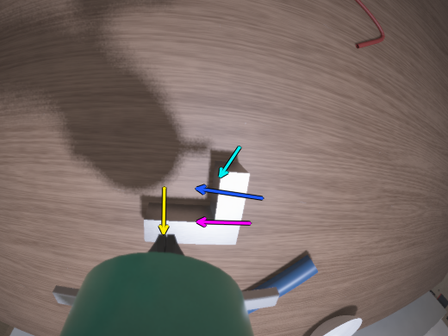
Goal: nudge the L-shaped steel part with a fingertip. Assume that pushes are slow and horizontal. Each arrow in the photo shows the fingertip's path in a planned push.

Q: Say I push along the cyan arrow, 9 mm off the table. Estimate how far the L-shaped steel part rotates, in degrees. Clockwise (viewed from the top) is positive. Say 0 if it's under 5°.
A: 0

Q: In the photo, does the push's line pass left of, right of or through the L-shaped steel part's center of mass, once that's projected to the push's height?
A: Through it

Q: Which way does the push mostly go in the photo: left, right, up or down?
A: down

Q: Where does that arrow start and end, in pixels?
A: From (239, 147) to (220, 176)
